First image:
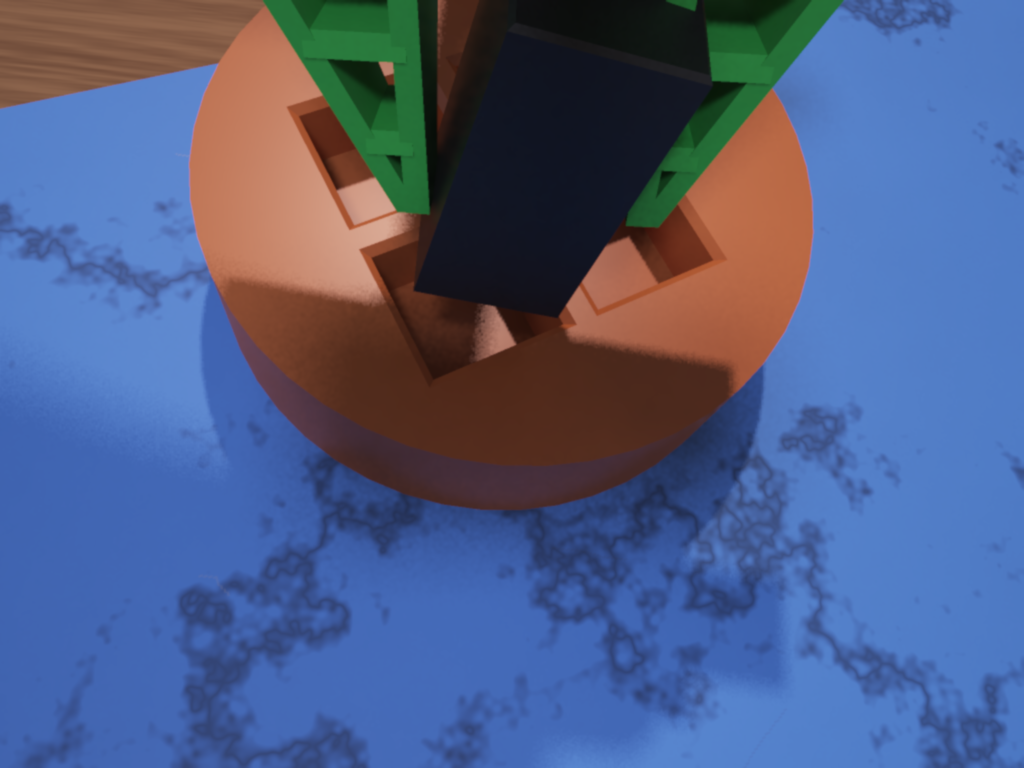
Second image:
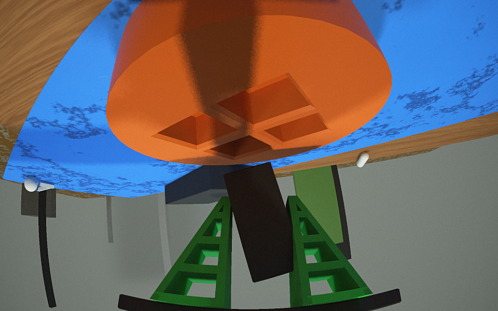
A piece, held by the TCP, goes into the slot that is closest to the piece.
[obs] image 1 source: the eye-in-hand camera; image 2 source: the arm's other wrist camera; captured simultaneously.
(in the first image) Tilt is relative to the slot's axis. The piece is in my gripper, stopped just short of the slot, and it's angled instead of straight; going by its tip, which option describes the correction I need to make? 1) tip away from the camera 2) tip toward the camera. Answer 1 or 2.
1
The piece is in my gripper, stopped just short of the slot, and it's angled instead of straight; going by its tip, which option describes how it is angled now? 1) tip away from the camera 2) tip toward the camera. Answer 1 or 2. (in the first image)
2
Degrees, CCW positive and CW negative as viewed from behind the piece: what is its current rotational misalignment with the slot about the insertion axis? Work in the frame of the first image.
-31°
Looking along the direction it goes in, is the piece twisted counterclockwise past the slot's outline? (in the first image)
No.
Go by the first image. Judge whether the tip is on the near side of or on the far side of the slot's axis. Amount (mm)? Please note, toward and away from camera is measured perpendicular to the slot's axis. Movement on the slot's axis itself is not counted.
0 mm
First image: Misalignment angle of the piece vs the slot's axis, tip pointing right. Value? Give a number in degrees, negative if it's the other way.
-8
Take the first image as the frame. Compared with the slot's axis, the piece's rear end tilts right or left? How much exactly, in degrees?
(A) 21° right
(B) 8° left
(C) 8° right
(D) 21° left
C
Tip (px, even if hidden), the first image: (489, 246)
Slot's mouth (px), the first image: (468, 287)
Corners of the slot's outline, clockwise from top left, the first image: (370, 253), (499, 205), (565, 320), (434, 376)
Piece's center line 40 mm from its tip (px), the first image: (591, 26)
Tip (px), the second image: (247, 174)
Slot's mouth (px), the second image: (240, 149)
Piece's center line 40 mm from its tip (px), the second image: (272, 260)
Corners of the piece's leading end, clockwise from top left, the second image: (224, 174), (268, 161), (266, 175), (229, 185)
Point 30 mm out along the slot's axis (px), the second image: (248, 213)
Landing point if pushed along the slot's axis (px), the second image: (244, 148)
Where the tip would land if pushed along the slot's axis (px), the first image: (480, 287)
